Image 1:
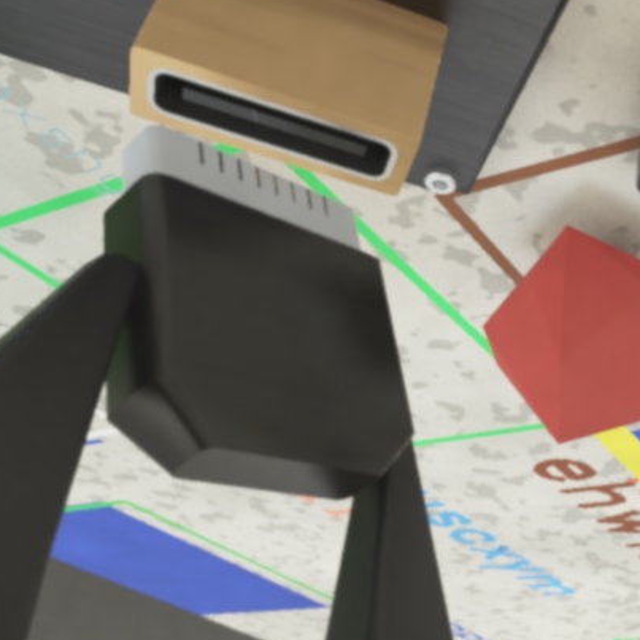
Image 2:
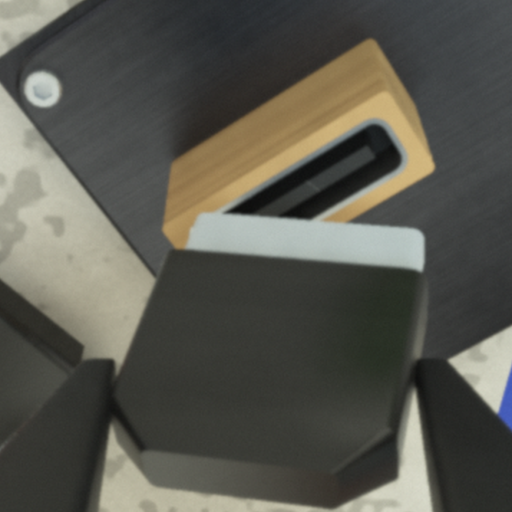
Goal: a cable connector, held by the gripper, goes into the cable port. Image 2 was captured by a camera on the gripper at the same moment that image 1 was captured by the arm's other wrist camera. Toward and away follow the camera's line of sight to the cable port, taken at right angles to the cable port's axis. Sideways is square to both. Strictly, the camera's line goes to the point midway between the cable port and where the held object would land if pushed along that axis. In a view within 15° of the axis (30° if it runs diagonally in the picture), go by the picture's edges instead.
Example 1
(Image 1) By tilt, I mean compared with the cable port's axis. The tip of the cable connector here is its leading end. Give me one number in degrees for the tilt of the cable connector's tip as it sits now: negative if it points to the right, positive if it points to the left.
+19°
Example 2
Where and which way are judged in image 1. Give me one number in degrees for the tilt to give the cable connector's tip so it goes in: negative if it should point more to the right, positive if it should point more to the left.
-19°
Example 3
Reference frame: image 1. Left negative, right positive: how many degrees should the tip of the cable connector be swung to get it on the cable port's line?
19°
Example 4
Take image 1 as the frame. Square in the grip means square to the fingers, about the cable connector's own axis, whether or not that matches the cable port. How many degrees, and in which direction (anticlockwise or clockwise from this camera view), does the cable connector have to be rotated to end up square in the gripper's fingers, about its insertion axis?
5°, clockwise
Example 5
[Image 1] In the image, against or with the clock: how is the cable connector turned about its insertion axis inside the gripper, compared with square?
against the clock
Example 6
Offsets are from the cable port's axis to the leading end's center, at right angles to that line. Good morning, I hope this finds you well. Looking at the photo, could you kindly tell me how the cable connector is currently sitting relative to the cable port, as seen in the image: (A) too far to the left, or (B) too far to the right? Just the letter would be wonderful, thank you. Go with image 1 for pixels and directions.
A
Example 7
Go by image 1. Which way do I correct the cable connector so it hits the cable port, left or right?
right
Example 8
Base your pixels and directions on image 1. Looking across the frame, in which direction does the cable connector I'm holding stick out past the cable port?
To the left.
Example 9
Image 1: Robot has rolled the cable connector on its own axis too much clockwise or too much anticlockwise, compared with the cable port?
clockwise
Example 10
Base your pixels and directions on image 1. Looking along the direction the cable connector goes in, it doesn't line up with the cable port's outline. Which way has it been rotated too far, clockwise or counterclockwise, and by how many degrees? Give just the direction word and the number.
clockwise 29
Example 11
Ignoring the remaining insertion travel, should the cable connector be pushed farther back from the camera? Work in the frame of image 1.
Yes.
